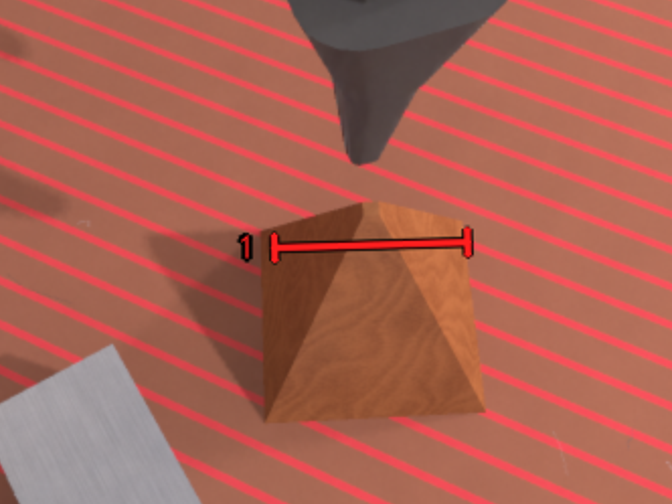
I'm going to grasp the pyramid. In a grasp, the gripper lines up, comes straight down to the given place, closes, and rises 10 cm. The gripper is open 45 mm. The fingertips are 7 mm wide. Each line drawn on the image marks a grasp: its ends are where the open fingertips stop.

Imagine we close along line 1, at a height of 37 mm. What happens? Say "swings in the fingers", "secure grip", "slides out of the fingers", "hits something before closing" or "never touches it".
secure grip
